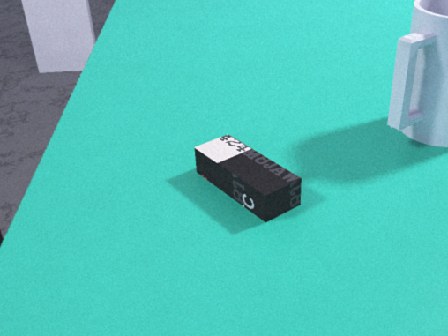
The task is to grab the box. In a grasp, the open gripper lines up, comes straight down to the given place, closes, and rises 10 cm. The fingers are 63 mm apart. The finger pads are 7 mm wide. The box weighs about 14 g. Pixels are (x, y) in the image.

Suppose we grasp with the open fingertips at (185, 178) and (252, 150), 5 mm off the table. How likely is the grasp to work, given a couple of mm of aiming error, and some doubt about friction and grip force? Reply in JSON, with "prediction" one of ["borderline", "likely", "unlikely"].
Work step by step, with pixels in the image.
Way in: clear.
The fingers overlap it by 17 mm from their tips.
Width at the pads: 31 mm
Once gripped, the pads press on it head-on.
Weight: about 14 g
Center of mass: (245, 175), 34 mm horizontally from the middle of where it's gripped
The pads can hold that.
Answer: {"prediction": "likely"}
